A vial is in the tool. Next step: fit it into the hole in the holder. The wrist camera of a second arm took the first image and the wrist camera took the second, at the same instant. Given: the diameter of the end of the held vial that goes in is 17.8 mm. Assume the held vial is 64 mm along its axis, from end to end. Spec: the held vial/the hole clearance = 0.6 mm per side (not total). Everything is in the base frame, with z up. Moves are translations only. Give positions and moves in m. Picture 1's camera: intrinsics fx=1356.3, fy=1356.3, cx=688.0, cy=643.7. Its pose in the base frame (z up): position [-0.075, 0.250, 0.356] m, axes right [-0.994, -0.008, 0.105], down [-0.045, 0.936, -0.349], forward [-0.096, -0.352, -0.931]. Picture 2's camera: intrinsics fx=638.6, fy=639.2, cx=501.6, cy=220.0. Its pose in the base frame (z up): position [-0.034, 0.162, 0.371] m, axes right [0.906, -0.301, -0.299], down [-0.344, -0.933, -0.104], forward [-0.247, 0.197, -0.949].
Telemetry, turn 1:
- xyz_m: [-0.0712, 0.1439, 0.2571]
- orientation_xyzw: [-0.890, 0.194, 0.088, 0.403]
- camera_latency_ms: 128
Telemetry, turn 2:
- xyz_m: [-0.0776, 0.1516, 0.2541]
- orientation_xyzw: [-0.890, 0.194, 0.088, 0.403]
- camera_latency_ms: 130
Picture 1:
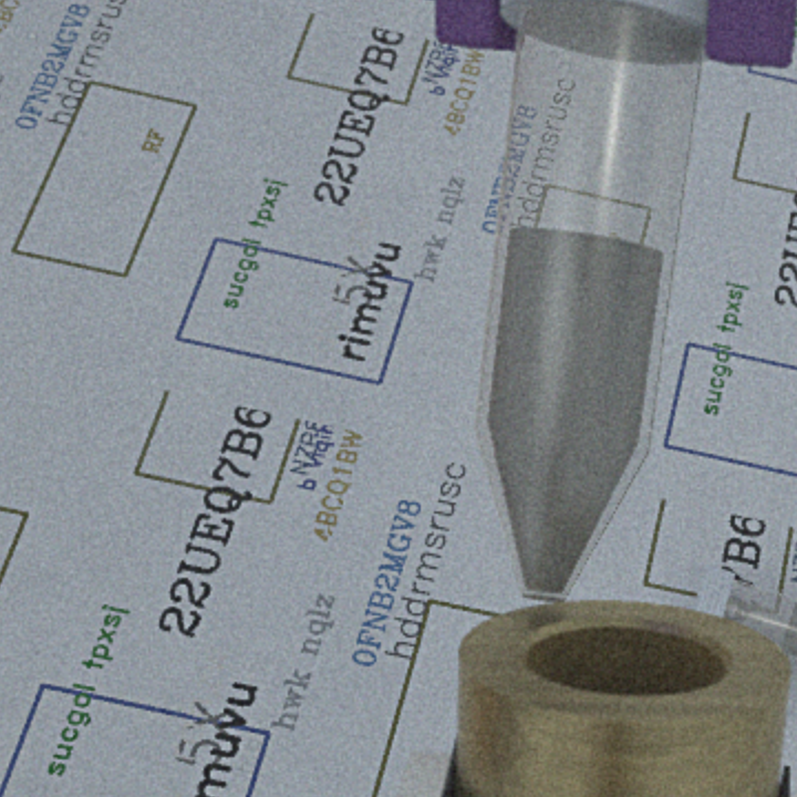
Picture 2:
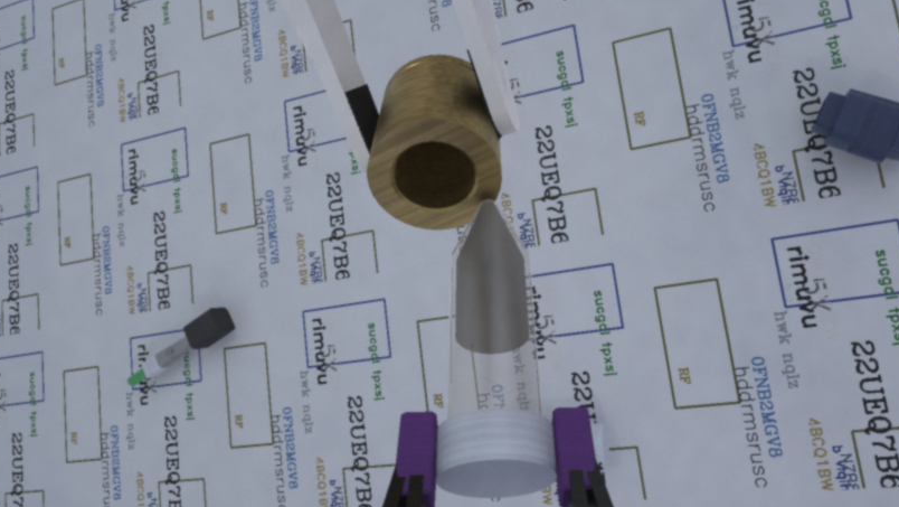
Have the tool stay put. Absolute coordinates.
[-0.0776, 0.1516, 0.2541]
